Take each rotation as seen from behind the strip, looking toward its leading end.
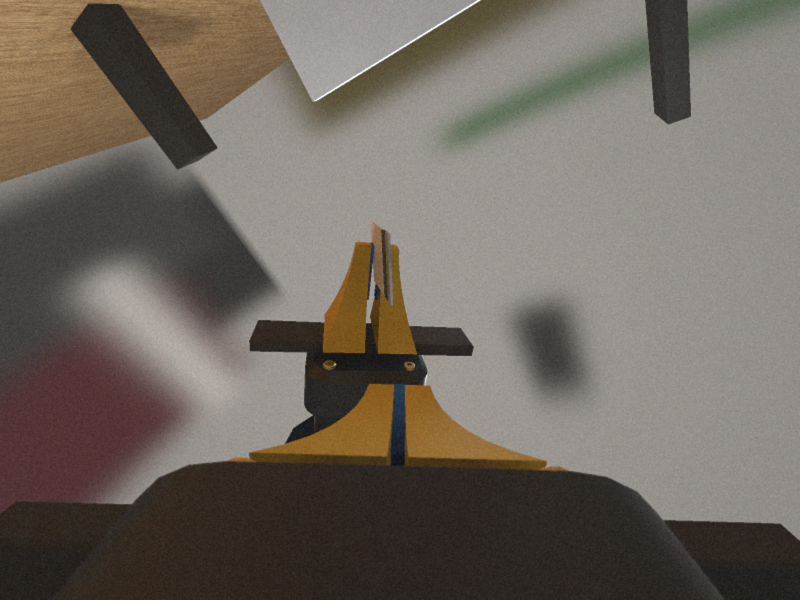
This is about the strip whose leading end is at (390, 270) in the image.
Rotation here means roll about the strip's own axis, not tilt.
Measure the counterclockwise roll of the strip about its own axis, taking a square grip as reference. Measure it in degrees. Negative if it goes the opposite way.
-9
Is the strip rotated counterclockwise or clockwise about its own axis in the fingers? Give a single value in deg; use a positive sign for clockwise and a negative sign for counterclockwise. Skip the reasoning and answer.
9
